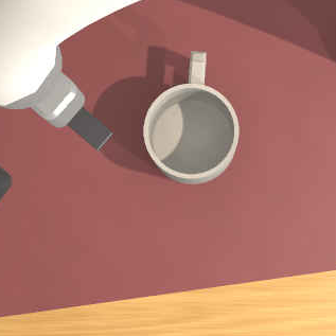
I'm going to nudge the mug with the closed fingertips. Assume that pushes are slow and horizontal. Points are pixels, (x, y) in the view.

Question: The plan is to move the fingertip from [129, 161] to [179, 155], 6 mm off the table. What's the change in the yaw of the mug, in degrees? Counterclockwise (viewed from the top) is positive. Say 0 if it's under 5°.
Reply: 30
